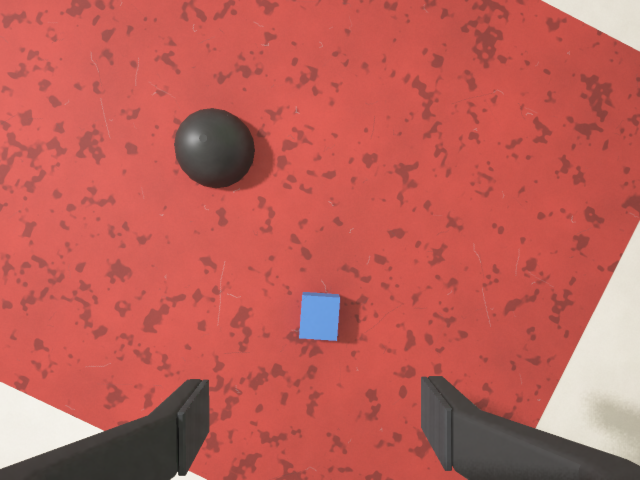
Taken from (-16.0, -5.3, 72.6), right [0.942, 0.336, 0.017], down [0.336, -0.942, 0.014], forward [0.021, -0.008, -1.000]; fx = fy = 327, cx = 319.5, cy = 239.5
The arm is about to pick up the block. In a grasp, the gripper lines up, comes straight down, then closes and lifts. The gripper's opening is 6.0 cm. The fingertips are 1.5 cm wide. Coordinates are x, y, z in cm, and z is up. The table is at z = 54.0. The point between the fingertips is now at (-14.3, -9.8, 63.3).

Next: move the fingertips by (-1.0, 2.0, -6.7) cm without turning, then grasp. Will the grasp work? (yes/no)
no
